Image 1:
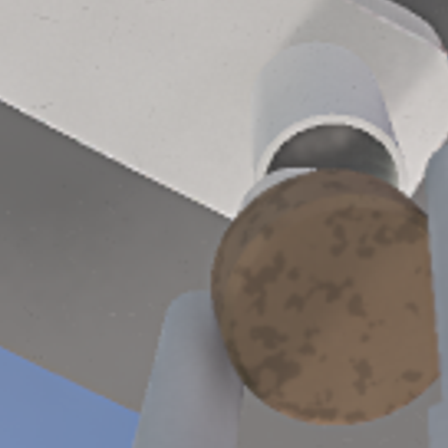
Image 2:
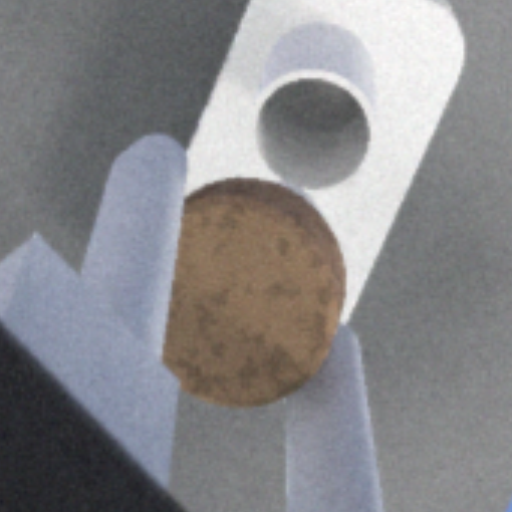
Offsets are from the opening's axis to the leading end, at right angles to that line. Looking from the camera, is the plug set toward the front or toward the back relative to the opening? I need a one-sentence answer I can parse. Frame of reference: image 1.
It is set toward the front.

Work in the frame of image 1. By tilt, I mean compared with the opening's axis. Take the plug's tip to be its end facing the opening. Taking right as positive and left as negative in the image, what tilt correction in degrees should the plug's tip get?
7.7°

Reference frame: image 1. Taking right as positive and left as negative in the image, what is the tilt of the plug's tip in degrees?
-7.7°

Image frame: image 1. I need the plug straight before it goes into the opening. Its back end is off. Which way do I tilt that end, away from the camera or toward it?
Away from the camera.

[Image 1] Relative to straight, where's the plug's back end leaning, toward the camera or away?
It's leaning toward the camera.

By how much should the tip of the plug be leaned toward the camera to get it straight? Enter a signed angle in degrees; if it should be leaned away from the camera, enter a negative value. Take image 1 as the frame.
4.4°

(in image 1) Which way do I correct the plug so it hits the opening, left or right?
right

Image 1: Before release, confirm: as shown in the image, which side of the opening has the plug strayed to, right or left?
Left
